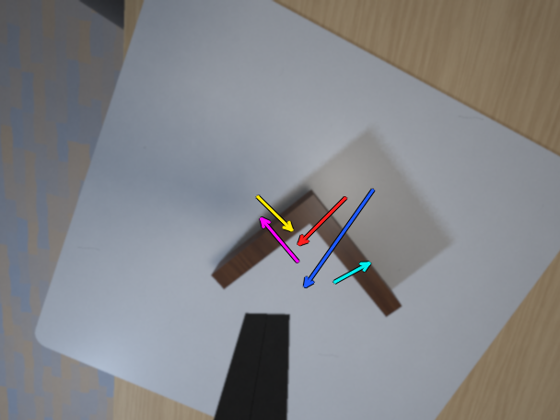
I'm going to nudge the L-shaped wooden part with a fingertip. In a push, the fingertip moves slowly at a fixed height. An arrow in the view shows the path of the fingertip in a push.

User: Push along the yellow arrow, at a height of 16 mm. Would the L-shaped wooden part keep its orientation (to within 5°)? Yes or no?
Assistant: Yes
